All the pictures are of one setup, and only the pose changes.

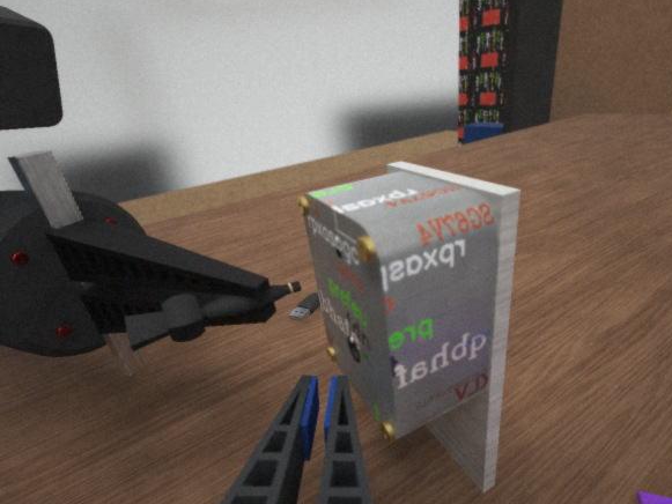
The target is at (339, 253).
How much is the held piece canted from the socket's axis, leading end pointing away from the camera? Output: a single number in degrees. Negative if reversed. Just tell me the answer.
+3

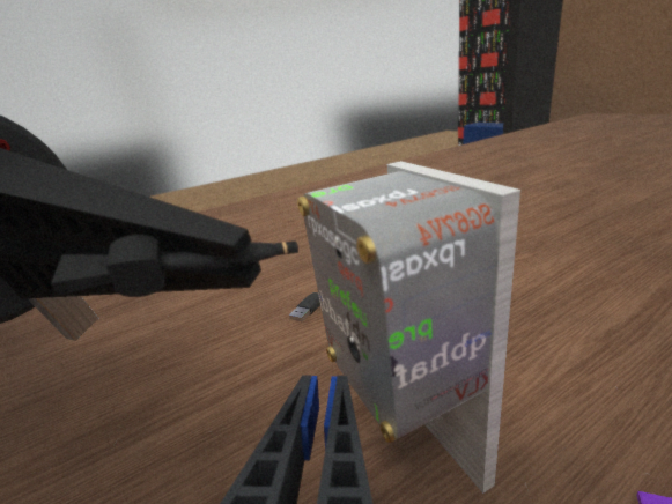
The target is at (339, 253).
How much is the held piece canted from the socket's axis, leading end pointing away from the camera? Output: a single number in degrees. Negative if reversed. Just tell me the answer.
-2

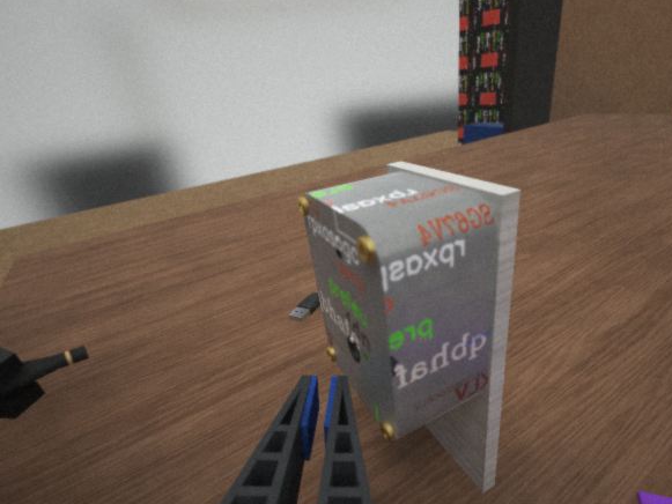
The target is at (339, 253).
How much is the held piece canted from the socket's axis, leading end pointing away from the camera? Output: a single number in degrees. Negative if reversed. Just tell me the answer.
+17

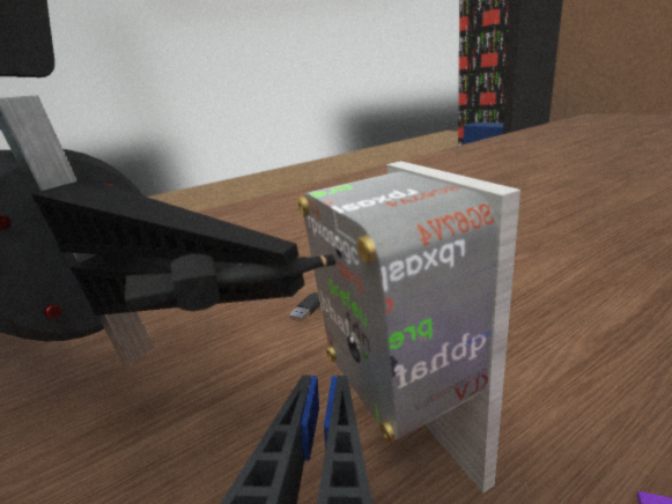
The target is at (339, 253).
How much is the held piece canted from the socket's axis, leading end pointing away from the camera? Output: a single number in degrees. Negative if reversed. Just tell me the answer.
+2

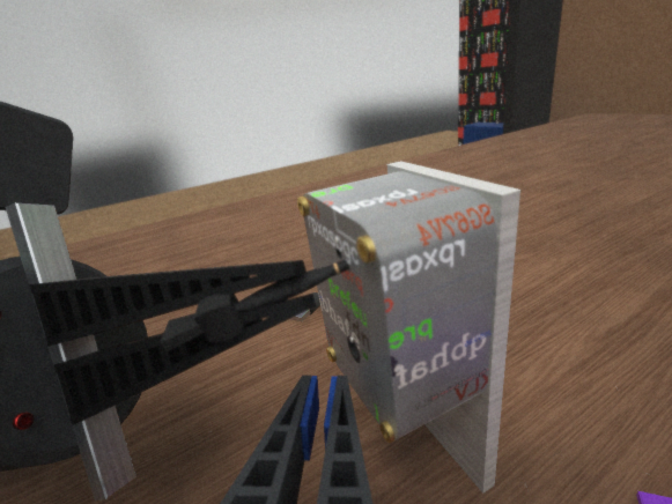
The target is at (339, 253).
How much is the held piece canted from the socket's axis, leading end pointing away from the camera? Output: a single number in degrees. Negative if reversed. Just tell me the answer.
-18

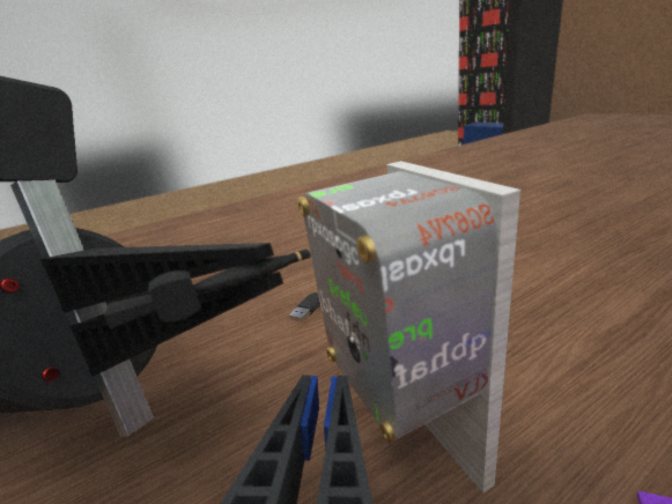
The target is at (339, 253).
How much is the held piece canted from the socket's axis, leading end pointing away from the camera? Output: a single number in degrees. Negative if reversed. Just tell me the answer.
+2

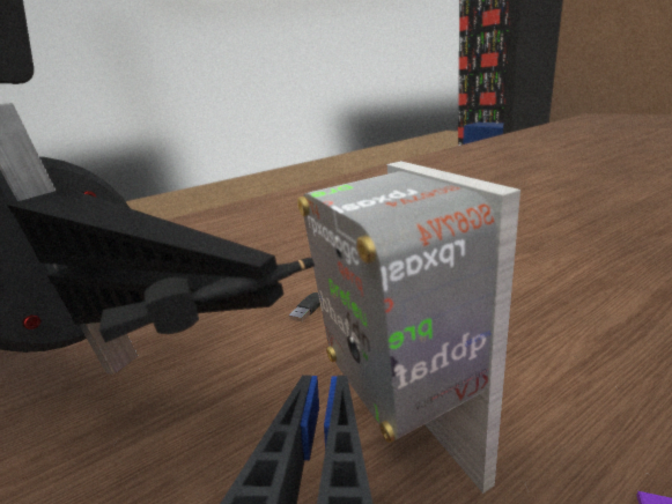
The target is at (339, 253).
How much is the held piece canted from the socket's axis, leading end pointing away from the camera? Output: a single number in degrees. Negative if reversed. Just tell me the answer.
0
